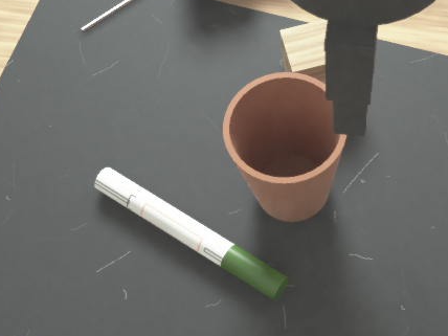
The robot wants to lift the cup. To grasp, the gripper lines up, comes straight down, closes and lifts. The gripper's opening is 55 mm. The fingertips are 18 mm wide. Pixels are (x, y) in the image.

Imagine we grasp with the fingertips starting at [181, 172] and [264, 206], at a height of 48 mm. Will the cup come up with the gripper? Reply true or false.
false
